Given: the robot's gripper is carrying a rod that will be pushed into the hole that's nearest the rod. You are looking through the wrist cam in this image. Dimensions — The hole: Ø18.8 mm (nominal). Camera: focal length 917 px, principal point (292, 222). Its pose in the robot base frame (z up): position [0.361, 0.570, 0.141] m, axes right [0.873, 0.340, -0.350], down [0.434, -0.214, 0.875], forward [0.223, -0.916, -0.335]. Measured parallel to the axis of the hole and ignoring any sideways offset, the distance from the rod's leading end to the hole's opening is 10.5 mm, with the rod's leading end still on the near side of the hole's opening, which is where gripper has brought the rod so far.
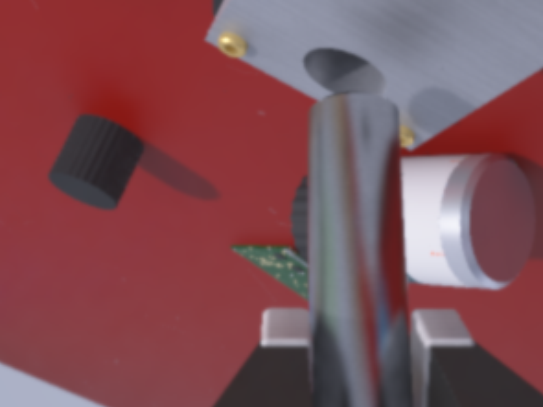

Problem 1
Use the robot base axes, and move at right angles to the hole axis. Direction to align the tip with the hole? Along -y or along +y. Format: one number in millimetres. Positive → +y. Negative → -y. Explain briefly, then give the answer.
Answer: Move right ≈ -4.3 mm, along [0.97, 0.24, 0.00]
Move to the far side ≈ 6.7 mm, along [0.24, -0.97, 0.00]
y: -4.3 × 0.24 + 6.7 × -0.97 = -7.5 mm
Answer: -7.5
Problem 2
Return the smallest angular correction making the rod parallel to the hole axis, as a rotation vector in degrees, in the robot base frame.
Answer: [7, -19, 0]
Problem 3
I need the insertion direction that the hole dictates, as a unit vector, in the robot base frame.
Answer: [0.00, 0.00, -1.00]
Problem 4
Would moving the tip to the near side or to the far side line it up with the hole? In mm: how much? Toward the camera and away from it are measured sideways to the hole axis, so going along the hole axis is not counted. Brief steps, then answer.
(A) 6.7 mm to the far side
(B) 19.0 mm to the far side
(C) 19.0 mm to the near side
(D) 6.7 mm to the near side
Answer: Tip at (353, 110), hole at (344, 74)
Gap along the axis ≈ 10.5 mm
Pushed straight in, it lands at (369, 67)
Its miss has a component of 16.2 px to the near side
Scale that way ≈ 2.43 px/mm
Offset = 16.2 / 2.43 = 6.7 mm
Answer: A
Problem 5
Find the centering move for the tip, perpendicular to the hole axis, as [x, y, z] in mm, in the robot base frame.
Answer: [-2.6, -7.5, 0.0]
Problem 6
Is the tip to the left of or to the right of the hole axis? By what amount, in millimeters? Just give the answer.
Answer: Right, 4.3 mm
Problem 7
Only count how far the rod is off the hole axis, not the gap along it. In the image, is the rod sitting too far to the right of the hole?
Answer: Yes
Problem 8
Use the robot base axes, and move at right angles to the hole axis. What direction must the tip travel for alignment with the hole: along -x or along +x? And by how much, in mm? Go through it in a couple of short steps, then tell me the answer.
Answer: Move right ≈ -4.3 mm, along [0.97, 0.24, 0.00]
Move to the far side ≈ 6.7 mm, along [0.24, -0.97, 0.00]
x: -4.3 × 0.97 + 6.7 × 0.24 = -2.6 mm
Answer: -x, 2.6 mm
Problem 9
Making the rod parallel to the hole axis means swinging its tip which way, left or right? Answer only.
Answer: Right
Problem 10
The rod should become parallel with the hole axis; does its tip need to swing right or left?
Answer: Right
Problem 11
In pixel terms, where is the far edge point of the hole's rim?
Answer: (337, 94)
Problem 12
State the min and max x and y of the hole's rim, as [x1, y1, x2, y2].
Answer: [303, 47, 386, 100]
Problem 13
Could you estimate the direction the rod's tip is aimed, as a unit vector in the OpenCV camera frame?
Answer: [0.00, -0.94, 0.35]
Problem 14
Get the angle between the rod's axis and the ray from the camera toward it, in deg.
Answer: 63 degrees
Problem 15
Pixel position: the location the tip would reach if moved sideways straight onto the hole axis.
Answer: (327, 116)
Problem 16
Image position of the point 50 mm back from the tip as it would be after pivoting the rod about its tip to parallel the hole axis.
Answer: (263, 339)
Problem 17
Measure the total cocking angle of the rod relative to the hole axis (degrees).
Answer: 21 degrees
